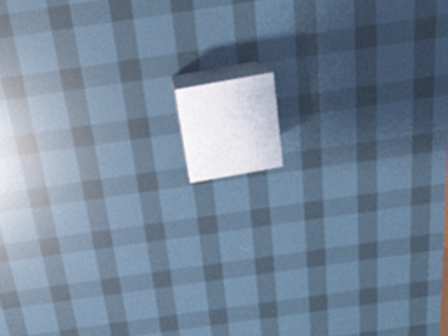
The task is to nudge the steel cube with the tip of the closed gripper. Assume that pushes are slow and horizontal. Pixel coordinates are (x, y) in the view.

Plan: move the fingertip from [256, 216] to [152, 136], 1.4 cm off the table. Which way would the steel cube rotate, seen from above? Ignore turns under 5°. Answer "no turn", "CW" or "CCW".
CW
